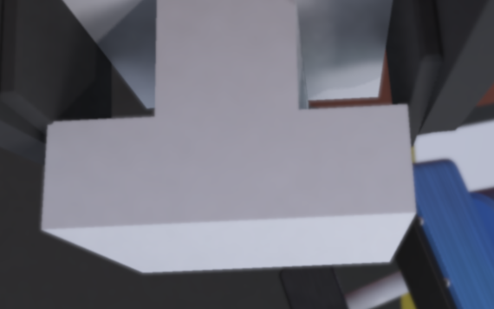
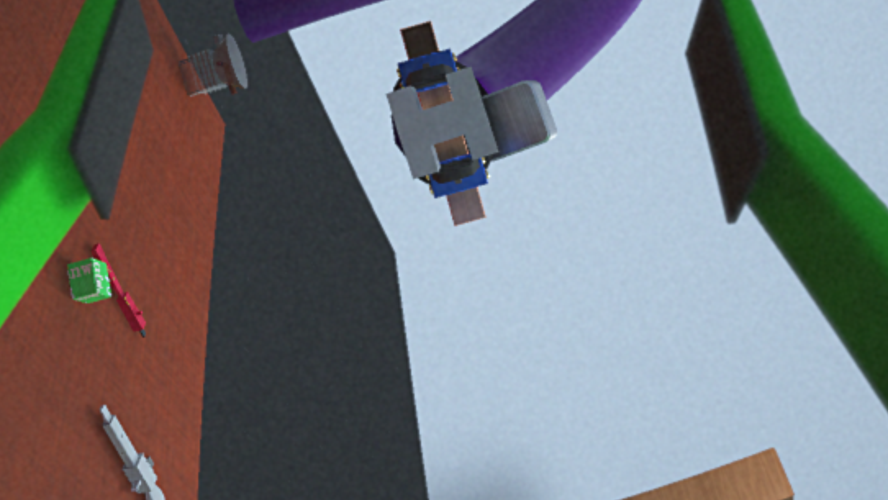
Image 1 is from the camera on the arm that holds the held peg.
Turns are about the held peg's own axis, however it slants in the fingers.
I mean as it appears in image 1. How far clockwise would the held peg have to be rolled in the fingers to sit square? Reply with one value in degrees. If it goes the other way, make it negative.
-2
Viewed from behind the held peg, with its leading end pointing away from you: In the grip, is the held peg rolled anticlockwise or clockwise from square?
Clockwise
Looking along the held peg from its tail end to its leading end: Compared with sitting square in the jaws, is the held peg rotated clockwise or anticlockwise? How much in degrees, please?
2° clockwise
